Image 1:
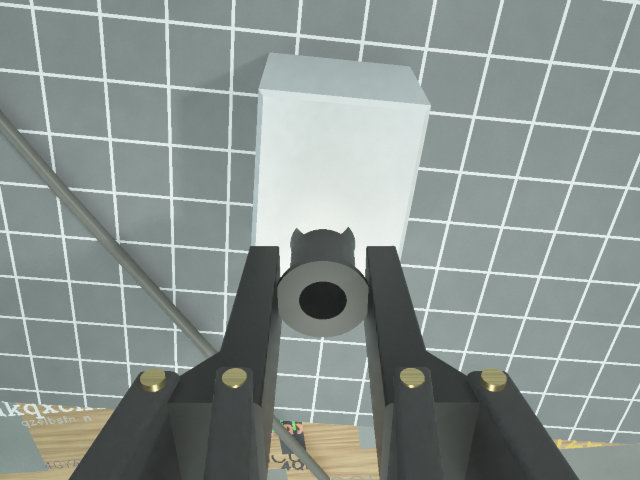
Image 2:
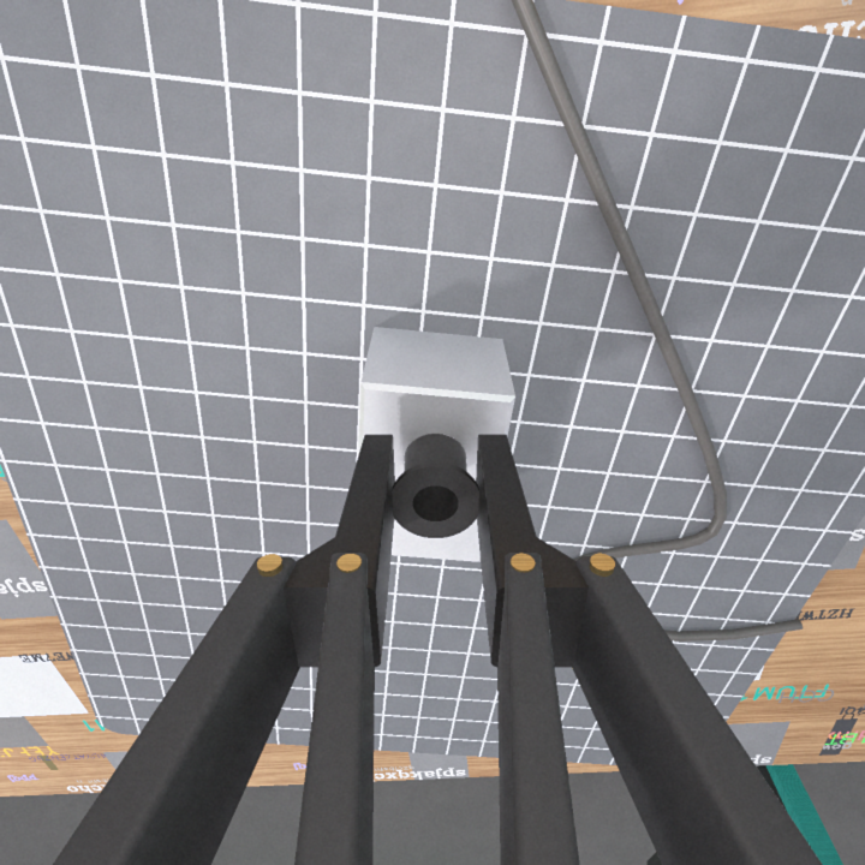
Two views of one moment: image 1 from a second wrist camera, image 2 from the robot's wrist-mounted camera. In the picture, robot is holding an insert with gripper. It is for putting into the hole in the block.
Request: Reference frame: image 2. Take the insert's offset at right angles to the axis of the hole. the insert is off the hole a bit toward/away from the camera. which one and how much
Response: toward, 2 mm
